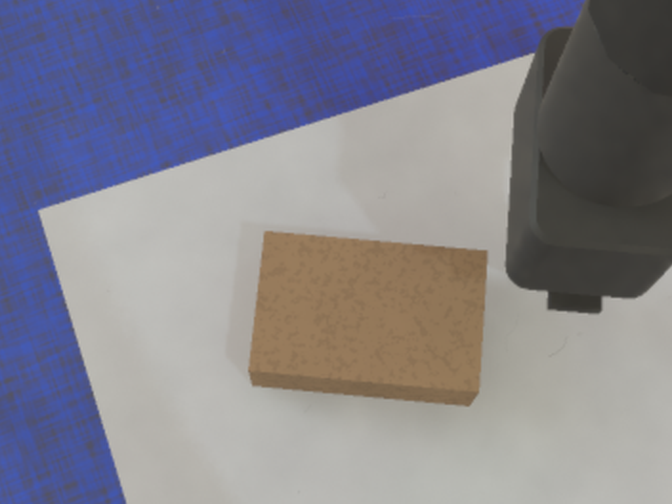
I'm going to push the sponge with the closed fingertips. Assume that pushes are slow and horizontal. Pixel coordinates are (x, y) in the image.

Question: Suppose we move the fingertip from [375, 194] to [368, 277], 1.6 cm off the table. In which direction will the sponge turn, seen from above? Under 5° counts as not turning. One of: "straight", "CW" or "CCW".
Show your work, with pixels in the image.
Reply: In the image, it goes mostly down.
The center of mass is at [368, 319].
The push's line passes through the center of mass.
Pushing down, through the center of mass, slides it with almost no turn.
Answer: straight
